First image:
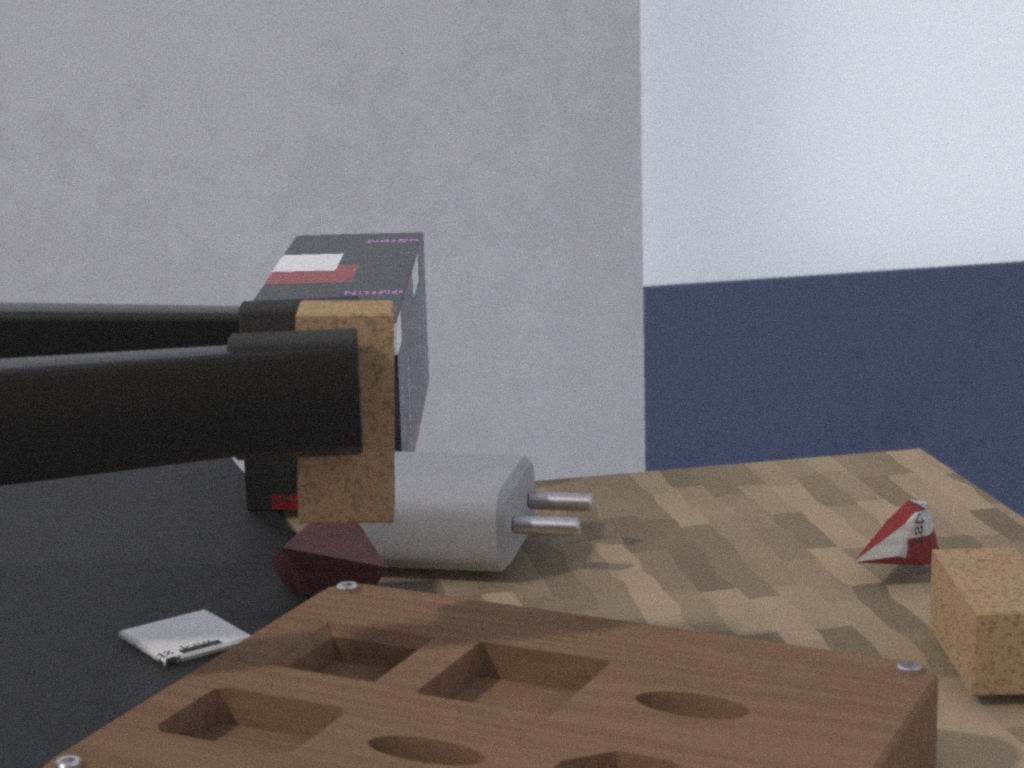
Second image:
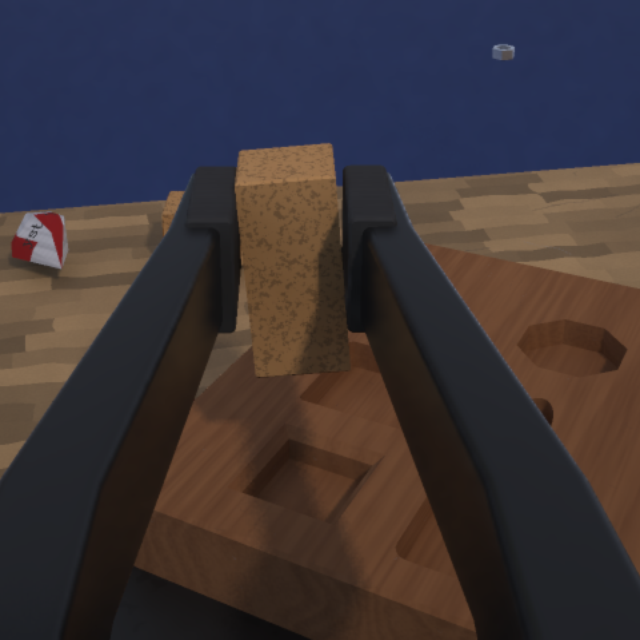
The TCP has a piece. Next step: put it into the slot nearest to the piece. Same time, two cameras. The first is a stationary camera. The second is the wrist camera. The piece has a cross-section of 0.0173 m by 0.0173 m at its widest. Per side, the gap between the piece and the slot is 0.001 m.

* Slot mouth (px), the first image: x=350, y=650
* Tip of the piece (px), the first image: x=347, y=512
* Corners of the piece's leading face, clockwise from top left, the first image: x=305, y=502, x=392, y=501, x=391, y=522, x=300, y=523
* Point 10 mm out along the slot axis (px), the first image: x=348, y=600
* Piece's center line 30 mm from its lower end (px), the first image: x=346, y=351
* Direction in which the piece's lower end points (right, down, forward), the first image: [-0.01, 0.98, 0.18]
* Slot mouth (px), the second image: x=308, y=470
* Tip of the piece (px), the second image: x=303, y=351
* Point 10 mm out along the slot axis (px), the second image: x=307, y=428
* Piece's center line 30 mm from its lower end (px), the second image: x=289, y=205
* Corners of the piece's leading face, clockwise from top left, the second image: x=261, y=333, x=344, y=327, x=348, y=371, x=258, y=377
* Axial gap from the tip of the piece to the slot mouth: 27.0 mm
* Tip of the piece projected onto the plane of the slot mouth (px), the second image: x=305, y=468
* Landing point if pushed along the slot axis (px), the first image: x=354, y=649

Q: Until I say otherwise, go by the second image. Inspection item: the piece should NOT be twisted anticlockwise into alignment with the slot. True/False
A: True

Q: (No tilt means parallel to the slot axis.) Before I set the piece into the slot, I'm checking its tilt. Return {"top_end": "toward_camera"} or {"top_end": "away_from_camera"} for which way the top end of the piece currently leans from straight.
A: {"top_end": "away_from_camera"}

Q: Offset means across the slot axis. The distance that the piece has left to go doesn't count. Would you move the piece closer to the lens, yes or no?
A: Yes

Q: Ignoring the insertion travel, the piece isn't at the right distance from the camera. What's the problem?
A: It's too far from the camera.
